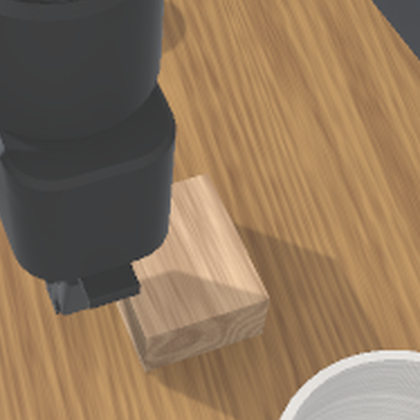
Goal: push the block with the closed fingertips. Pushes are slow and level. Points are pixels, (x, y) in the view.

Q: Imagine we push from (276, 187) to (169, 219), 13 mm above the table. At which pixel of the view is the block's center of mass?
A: (176, 271)

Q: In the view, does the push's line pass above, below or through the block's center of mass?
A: Above it

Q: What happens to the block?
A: It slides, and turns counterclockwise by about 25° (seen from above).
